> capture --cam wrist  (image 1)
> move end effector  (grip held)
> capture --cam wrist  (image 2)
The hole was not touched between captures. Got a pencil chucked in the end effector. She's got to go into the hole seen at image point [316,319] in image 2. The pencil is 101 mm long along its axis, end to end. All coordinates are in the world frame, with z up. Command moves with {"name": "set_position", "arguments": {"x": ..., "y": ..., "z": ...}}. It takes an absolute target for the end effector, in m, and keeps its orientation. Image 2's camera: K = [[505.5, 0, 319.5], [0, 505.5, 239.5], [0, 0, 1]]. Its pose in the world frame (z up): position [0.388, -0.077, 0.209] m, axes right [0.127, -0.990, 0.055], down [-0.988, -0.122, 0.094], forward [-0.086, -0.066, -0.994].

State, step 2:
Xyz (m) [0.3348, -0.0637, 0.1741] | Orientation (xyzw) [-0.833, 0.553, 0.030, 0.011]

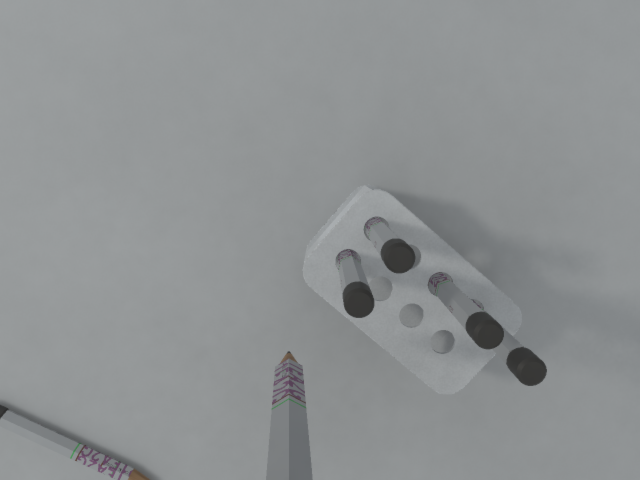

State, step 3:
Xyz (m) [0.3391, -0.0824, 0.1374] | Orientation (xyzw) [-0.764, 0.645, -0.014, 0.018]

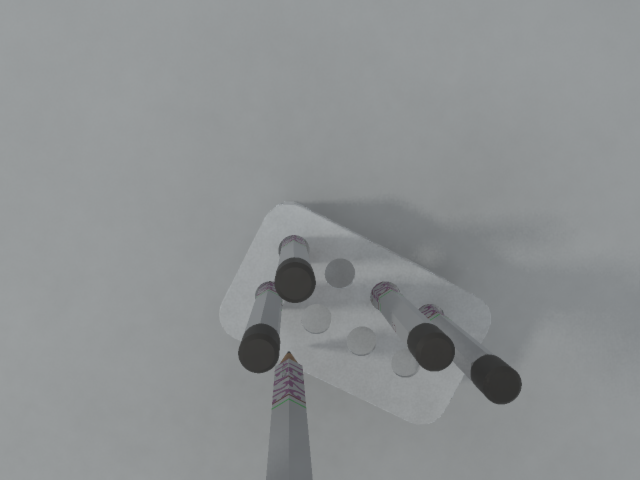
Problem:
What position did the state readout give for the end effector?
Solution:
[0.3391, -0.0824, 0.1374]
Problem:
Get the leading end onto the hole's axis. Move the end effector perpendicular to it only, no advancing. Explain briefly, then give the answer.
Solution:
Now at [0.3391, -0.0824, 0.1374]
Move by [0.0103, -0.0082, 0.0000]
x: 0.3391 + 0.0103 = 0.3494
y: -0.0824 - 0.0082 = -0.0906
z: 0.1374 + 0.0000 = 0.1374
So: {"name": "set_position", "arguments": {"x": 0.3494, "y": -0.0906, "z": 0.1374}}
